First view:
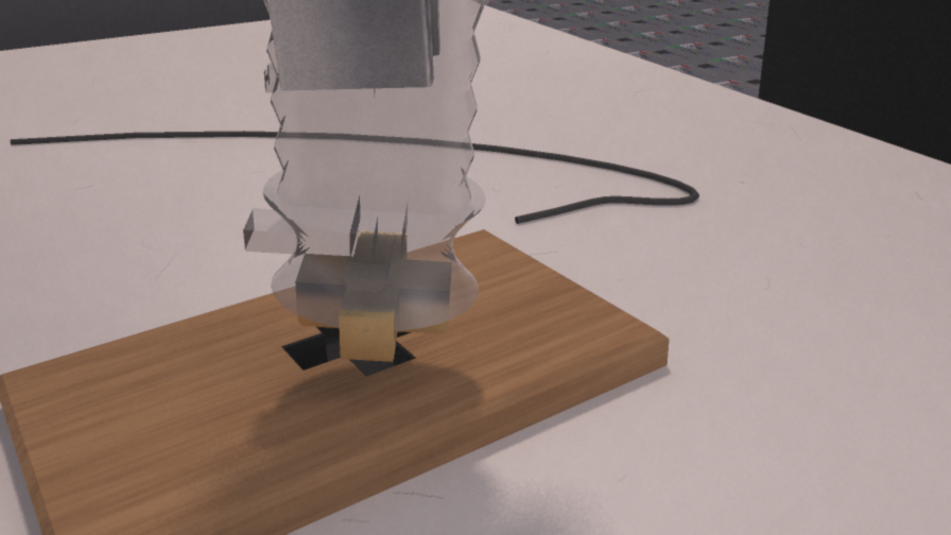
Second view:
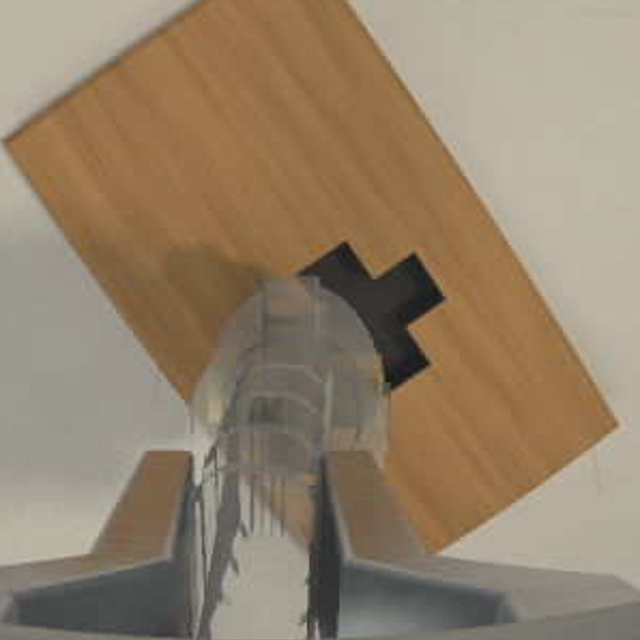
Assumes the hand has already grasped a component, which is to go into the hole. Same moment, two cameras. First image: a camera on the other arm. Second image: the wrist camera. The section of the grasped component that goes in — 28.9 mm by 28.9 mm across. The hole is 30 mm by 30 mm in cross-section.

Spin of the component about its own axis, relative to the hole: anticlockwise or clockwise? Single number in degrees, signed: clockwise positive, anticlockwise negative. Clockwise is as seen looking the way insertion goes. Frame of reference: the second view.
34.6
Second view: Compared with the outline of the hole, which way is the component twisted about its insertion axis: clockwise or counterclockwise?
It's twisted clockwise.
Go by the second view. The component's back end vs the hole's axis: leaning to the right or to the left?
left
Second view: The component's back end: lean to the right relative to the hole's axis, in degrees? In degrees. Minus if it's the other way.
-8.6
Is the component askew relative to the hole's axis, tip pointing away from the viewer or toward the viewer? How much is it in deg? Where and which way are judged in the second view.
2.6 deg toward
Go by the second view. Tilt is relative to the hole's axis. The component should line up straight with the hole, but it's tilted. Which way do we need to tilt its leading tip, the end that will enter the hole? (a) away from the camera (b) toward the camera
a
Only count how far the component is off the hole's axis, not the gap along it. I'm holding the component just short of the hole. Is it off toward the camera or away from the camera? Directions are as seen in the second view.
It's off away from the camera.
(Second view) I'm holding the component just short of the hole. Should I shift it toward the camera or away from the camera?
I should shift it toward the camera.
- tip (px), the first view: (375, 315)
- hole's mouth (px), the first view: (357, 335)
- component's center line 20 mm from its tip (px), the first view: (375, 229)
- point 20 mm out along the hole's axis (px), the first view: (349, 253)
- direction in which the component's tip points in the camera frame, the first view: [-0.06, 0.83, 0.56]
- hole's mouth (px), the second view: (364, 321)
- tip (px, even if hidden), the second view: (298, 375)
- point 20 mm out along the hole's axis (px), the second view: (381, 351)
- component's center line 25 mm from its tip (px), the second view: (286, 441)
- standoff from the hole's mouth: 12.6 mm
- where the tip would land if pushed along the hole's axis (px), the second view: (295, 354)
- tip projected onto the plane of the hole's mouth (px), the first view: (380, 369)
